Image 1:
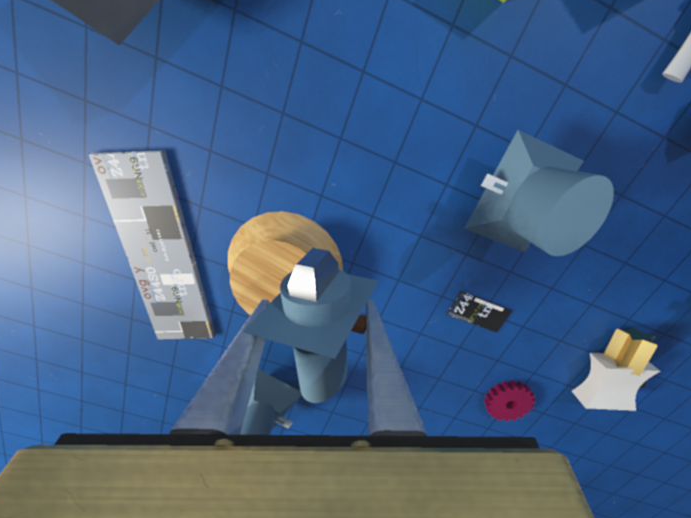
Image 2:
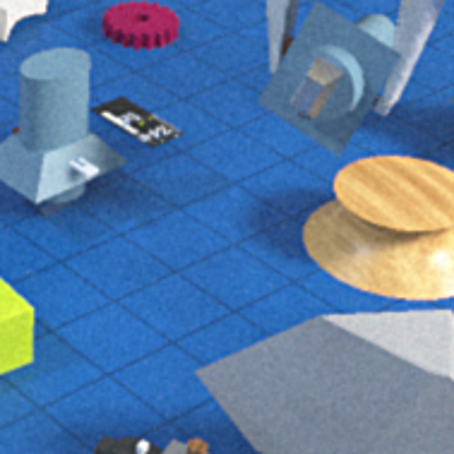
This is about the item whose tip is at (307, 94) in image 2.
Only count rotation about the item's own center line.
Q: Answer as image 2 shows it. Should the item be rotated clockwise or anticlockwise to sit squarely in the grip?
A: Anticlockwise
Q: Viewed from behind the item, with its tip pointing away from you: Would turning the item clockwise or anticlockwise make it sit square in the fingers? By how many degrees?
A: Clockwise, 20°
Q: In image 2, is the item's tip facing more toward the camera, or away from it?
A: Toward
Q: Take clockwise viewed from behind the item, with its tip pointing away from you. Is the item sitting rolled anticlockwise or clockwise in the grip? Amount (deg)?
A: Anticlockwise, 20°
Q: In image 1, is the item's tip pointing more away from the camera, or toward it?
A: Toward
